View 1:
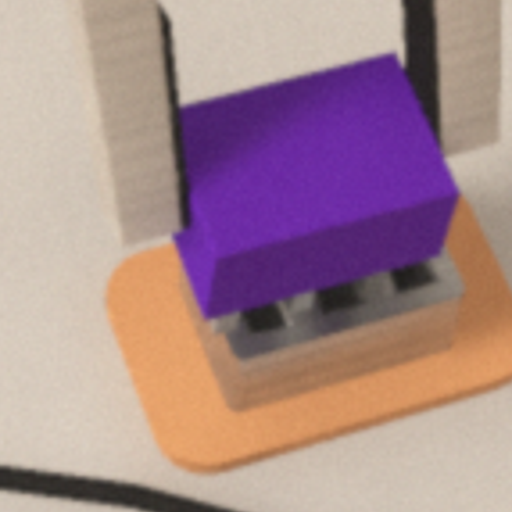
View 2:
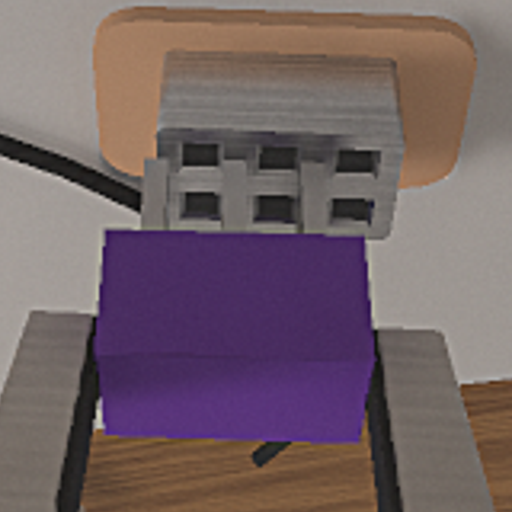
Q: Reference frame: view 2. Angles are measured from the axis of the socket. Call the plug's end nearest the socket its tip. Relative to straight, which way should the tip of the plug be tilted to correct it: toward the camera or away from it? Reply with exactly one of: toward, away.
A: away
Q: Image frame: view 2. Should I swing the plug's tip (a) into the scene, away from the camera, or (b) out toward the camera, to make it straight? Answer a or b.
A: a
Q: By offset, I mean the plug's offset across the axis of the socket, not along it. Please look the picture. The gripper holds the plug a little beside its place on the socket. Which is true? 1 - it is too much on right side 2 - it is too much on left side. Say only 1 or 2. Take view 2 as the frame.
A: 2
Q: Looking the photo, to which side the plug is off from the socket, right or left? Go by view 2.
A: Left
